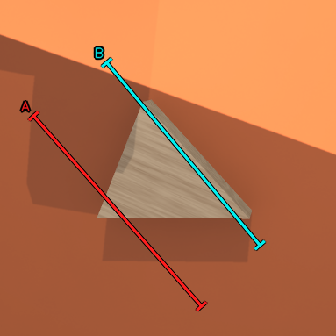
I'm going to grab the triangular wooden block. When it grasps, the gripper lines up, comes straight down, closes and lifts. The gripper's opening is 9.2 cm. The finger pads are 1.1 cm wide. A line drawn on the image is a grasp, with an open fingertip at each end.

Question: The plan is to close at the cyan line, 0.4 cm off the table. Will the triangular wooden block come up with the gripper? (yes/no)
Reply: yes
